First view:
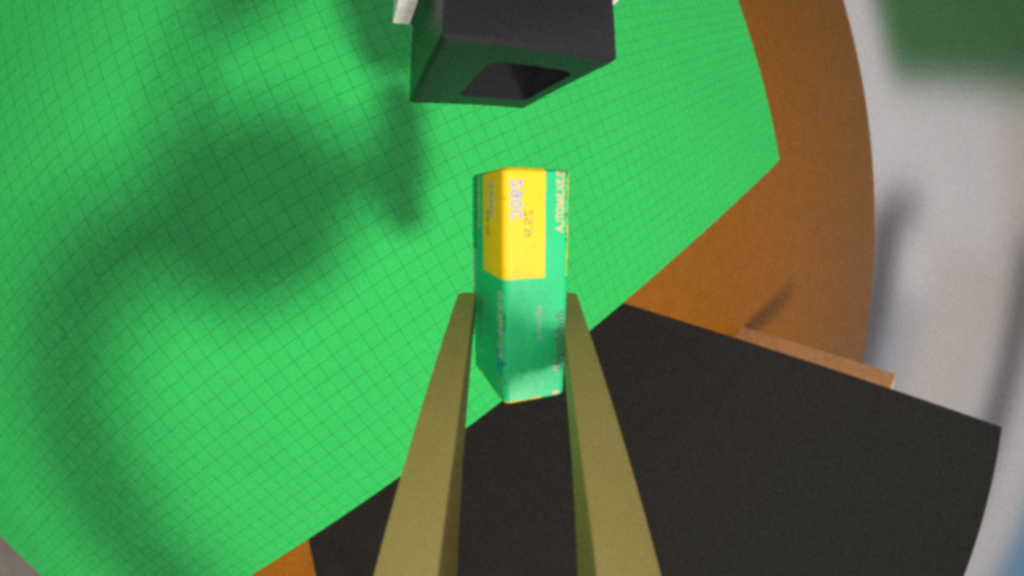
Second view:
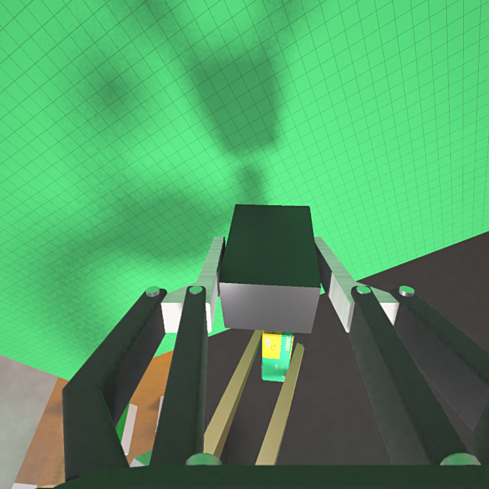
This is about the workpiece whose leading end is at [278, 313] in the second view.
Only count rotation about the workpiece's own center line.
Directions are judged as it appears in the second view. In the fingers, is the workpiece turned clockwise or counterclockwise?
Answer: Counterclockwise
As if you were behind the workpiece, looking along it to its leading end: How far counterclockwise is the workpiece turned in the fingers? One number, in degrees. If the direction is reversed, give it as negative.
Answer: -21
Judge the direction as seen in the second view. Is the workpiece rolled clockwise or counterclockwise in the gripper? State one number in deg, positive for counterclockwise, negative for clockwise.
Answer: 21
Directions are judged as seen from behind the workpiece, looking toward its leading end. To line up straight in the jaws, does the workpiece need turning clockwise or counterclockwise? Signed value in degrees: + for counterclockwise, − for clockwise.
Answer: 21
